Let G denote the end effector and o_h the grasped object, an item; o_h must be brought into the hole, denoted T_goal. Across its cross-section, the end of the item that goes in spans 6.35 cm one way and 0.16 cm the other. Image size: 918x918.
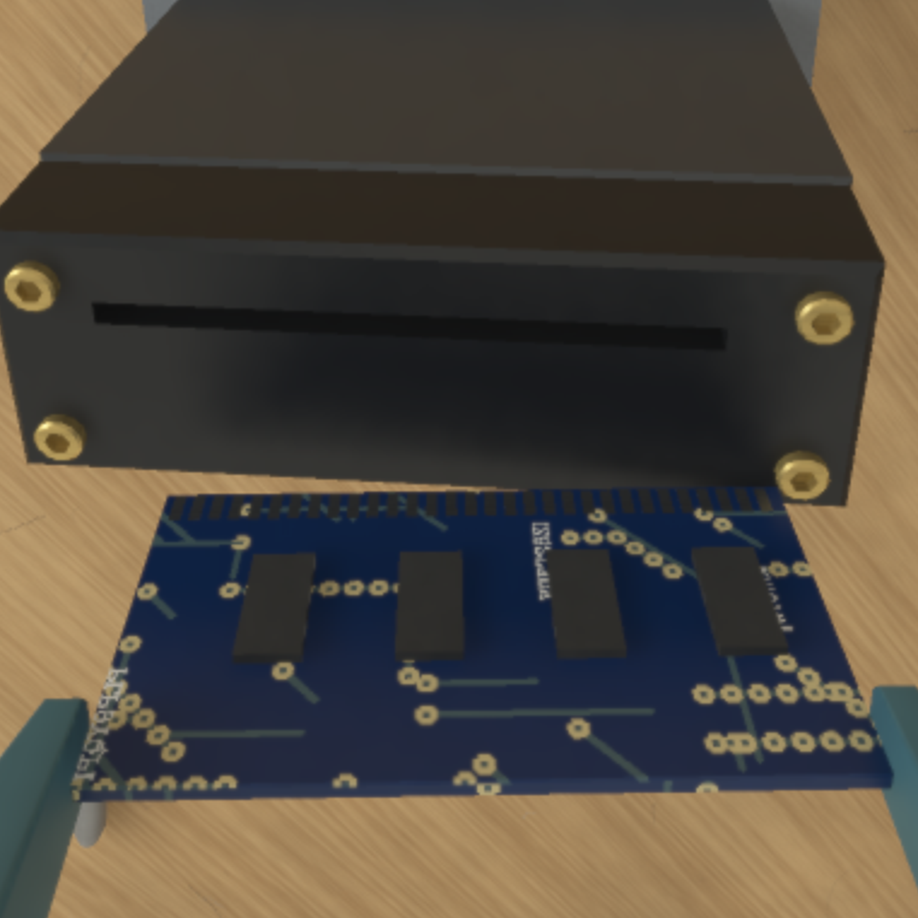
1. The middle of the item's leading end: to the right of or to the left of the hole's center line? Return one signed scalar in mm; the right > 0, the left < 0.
9.7

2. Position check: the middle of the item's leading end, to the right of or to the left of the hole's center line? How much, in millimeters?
9.7 mm right

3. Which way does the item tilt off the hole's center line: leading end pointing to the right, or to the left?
Left

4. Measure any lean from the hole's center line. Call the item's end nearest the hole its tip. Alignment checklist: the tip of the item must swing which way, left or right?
right

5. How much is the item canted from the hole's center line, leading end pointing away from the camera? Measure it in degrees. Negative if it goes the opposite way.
5

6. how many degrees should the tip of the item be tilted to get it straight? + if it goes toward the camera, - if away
+5°

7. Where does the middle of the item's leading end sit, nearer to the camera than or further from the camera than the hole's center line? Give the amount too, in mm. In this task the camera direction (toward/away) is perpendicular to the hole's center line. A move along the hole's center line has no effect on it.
17.5 mm further

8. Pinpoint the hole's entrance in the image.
(402, 326)

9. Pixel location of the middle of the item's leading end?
(472, 495)

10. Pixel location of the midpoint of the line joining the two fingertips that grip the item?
(480, 719)

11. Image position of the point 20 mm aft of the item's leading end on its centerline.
(478, 649)

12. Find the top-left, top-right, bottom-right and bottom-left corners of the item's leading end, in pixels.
(178, 493), (765, 484), (764, 497), (180, 506)

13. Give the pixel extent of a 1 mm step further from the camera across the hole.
8.1

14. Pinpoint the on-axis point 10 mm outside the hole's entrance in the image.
(389, 390)

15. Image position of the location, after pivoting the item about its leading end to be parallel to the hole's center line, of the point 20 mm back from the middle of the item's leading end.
(456, 660)

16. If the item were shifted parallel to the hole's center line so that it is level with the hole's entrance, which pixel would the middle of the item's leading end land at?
(474, 473)

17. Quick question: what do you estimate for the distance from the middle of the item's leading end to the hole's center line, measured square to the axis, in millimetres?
20.0
